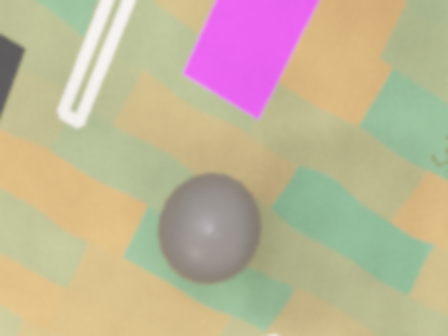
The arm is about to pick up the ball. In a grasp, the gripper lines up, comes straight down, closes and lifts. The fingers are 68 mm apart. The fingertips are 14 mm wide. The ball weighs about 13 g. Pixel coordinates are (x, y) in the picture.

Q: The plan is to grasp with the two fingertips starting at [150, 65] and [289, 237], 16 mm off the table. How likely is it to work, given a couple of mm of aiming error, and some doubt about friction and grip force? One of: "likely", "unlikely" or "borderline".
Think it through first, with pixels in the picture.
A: Way in: clear.
The fingers overlap it by 15 mm from their tips.
They only catch its edge, so the first finger pushes it aside.
Answer: unlikely
